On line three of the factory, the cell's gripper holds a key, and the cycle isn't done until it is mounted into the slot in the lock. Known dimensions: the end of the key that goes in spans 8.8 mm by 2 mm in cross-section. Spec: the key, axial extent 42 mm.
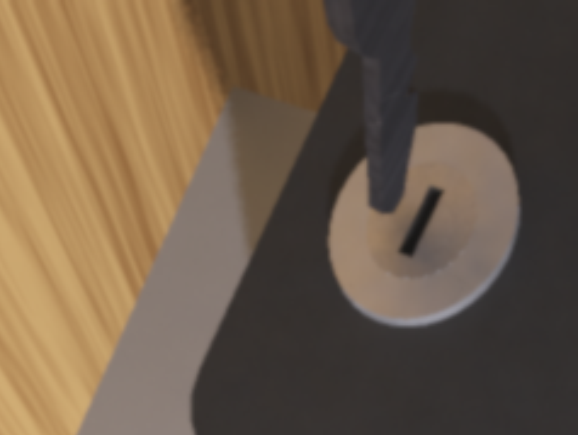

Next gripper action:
Swing the key's back end 14 degrees left and 5 degrees farther from the camera, pivoting on its tip. Shift the key 0.0027 m right and 0.0023 m closer to the camera. Then guide it straight in.
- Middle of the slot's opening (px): (420, 221)
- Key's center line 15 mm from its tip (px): (392, 83)
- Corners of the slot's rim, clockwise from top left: (429, 185), (444, 190), (412, 258), (397, 252)
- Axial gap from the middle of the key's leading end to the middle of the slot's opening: 0.0024 m
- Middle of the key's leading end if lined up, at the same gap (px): (416, 206)
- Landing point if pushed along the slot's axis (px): (397, 215)
